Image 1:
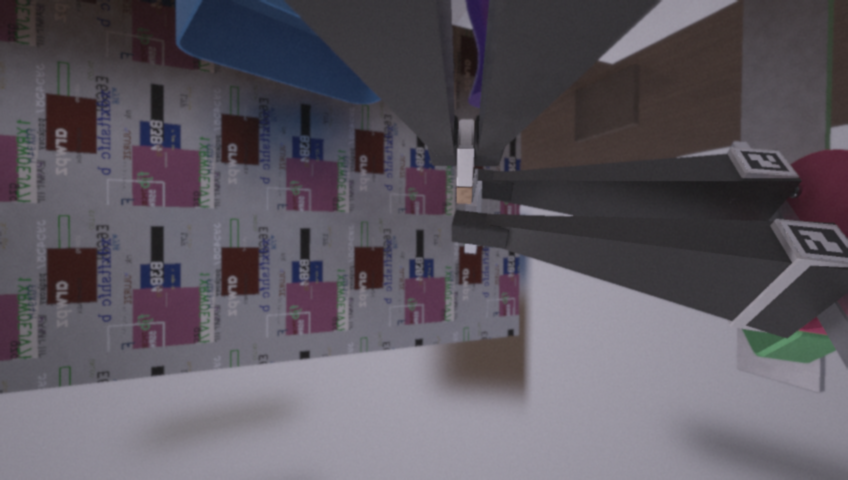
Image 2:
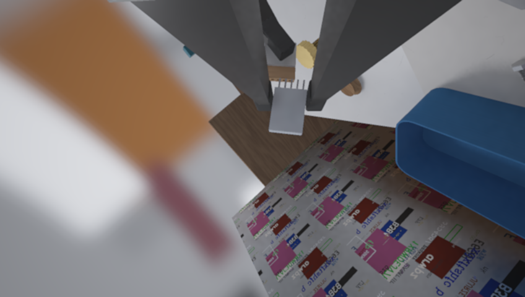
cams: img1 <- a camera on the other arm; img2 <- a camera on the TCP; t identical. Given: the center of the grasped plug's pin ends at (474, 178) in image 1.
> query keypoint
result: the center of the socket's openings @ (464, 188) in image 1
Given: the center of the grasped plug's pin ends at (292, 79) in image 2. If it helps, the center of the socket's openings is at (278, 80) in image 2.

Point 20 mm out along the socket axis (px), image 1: (463, 226)
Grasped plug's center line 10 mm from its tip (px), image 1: (473, 199)
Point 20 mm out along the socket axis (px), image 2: (276, 112)
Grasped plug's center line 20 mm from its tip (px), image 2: (287, 111)
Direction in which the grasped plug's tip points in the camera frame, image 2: [0.14, -0.98, 0.16]
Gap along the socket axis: 0.7 mm
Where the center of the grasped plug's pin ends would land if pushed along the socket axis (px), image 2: (292, 78)
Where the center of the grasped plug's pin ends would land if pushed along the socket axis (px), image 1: (474, 177)
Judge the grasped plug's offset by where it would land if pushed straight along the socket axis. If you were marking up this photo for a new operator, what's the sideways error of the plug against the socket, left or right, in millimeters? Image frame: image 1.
Right, 3.6 mm
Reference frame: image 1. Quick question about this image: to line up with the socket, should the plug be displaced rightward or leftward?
It should be displaced leftward.
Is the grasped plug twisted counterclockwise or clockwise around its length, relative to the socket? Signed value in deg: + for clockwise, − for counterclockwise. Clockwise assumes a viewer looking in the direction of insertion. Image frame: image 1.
-7.5
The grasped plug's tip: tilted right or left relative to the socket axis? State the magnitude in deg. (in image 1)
1.4° left
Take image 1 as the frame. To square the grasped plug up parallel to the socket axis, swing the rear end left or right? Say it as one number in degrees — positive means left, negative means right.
1.4
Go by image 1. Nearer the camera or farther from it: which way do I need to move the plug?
Nearer the camera.
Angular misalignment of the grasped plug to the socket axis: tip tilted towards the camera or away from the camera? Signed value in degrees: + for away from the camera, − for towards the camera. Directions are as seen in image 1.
4.4
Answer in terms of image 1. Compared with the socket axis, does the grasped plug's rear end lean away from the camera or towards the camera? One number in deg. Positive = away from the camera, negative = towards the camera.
-4.4
